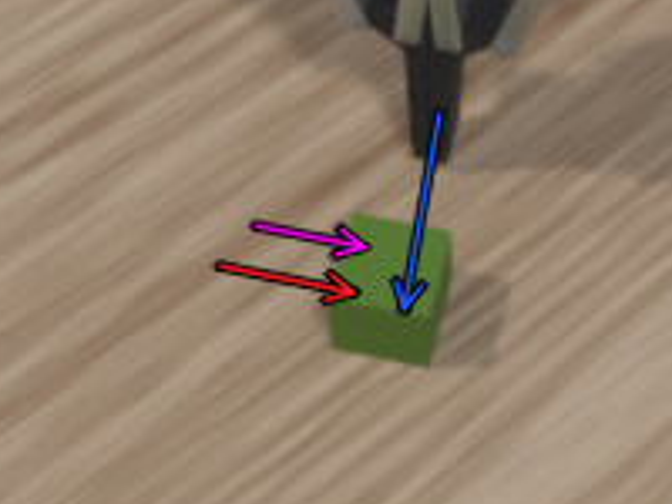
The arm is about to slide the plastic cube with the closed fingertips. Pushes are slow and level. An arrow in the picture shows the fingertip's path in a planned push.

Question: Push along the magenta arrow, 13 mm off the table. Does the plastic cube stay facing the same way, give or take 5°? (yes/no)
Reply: no
